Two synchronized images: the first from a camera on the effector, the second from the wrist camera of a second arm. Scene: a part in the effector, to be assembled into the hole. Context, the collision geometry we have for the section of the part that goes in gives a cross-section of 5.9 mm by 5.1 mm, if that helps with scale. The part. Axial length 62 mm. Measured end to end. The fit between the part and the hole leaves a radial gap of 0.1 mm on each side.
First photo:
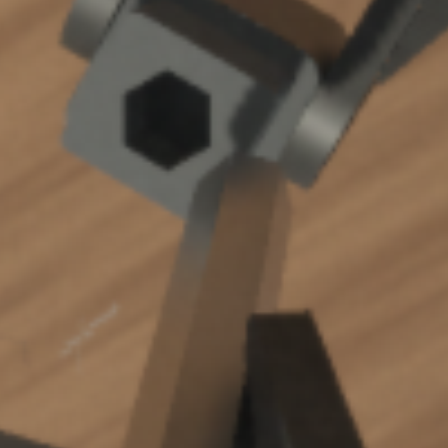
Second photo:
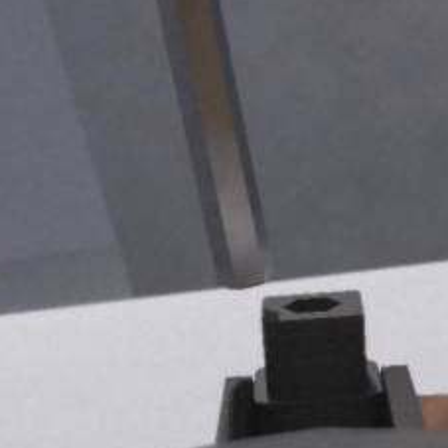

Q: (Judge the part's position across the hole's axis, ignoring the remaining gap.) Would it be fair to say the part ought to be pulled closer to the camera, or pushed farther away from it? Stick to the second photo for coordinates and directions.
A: pulled
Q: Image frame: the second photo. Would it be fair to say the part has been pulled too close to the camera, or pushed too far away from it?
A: pushed
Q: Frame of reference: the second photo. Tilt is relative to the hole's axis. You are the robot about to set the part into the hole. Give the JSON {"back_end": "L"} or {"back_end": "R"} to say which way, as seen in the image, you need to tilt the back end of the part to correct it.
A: {"back_end": "R"}
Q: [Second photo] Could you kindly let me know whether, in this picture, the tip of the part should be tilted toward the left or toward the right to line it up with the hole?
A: The tip should be tilted toward the left.
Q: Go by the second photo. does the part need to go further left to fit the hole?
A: no
